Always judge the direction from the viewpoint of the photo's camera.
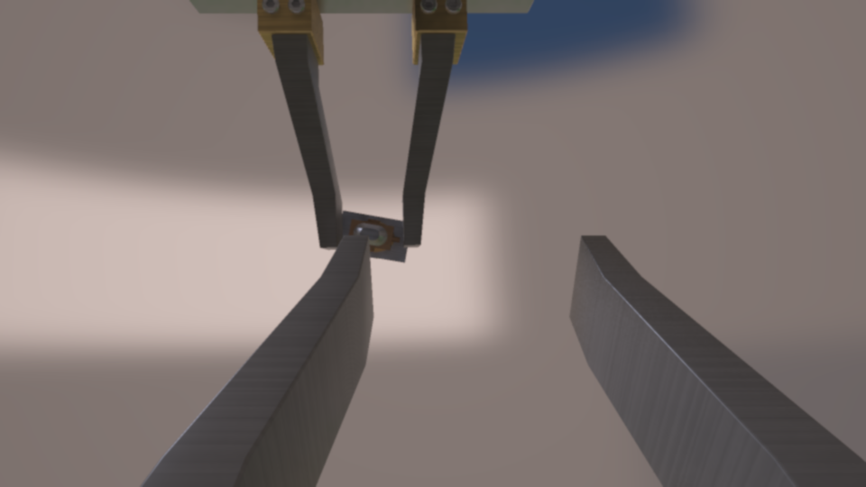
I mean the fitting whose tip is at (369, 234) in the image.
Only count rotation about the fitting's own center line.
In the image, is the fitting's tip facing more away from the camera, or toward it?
Toward

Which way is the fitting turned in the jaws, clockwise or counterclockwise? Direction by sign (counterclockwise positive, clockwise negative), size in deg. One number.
-11.5

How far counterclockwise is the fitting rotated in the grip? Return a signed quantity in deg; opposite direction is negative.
-11.5
